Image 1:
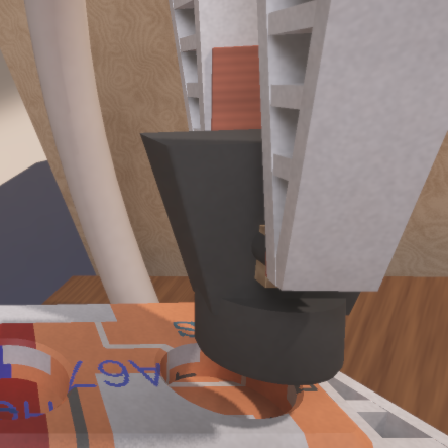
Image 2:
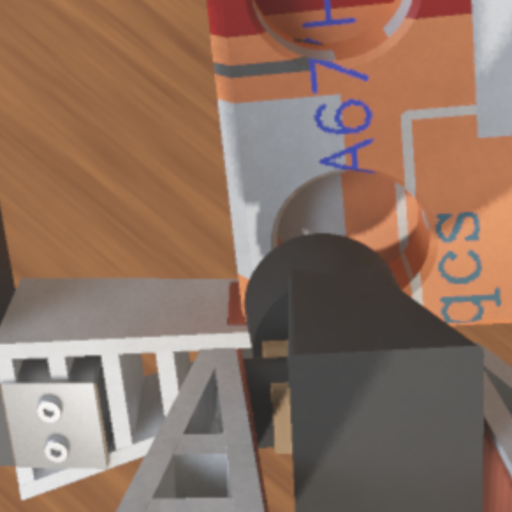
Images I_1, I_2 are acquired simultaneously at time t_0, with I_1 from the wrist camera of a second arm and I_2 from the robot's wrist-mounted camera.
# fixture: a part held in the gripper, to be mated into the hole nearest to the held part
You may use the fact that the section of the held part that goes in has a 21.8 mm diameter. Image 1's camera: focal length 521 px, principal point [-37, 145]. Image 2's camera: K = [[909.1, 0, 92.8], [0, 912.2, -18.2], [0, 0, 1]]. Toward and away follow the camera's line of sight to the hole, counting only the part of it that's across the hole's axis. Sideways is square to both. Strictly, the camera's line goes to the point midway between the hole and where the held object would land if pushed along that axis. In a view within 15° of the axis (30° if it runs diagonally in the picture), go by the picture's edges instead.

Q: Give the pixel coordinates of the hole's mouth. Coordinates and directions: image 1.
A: [225, 372]
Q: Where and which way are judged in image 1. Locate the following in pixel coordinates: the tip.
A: [264, 350]
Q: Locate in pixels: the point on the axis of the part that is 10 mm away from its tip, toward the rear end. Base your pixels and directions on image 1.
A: [265, 294]
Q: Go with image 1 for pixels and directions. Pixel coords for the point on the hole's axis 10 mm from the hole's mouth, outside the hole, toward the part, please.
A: [227, 322]
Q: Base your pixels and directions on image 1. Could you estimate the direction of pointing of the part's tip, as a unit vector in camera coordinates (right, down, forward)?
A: [0.05, 0.99, 0.12]
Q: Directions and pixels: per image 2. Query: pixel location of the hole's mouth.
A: [353, 243]
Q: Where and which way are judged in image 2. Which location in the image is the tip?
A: [319, 298]
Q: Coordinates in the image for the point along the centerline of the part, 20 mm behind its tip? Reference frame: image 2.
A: [351, 394]
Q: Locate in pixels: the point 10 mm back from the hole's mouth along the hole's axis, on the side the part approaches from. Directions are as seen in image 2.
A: [364, 281]
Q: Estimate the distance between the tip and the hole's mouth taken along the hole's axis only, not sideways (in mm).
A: 8.4
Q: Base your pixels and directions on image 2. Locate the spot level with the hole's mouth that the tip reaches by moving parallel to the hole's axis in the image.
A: [313, 265]
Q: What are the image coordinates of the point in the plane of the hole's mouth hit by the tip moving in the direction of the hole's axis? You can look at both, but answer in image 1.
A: [261, 394]
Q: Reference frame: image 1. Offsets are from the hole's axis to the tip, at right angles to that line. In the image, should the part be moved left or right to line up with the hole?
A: Left
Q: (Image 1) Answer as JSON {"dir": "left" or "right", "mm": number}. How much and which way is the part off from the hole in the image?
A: {"dir": "right", "mm": 5.8}
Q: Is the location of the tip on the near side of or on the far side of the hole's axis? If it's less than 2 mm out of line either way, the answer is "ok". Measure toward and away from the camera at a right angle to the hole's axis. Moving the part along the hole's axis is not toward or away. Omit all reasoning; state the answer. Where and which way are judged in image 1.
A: near side
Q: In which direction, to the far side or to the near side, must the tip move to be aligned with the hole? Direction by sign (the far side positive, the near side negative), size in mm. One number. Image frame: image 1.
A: 4.1
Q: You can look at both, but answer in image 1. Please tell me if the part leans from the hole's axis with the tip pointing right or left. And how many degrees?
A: 2° right
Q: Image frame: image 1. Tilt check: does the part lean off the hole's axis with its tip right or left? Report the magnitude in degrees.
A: 2° right
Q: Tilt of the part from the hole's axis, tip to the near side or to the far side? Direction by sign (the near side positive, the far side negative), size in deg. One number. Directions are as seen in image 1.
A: 4
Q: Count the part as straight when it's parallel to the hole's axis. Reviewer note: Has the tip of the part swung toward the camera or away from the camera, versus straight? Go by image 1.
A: The tip has swung 4° toward the camera.
